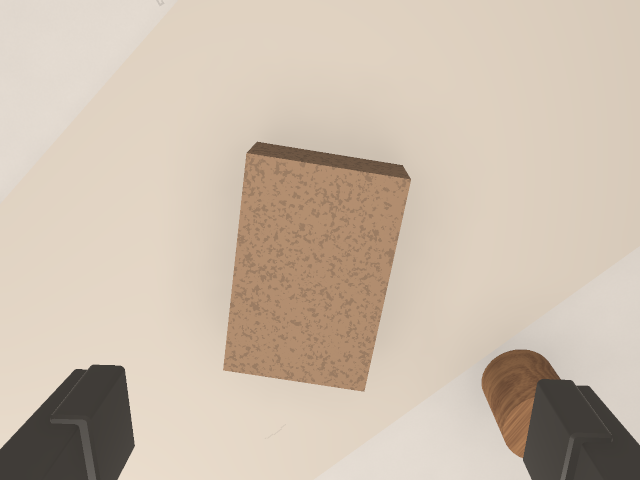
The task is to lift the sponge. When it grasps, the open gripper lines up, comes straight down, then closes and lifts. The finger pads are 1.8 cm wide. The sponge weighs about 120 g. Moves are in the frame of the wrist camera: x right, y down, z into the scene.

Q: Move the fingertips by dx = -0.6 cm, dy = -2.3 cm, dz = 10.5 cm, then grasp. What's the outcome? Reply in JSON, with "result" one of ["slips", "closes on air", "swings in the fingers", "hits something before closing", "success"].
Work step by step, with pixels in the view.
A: Open fingertips: (210, 267) and (410, 273)
Their height above the table: 1.6 cm
Way in: clear.
The fingers overlap it by 1.0 cm from their tips.
Width at the pads: 6.2 cm
Once gripped, the pads press on it about 5° from head-on.
Weight: about 120 g
Center of mass: (311, 269), 0.1 cm horizontally from the middle of where it's gripped
The pads can hold that.
Answer: {"result": "success"}
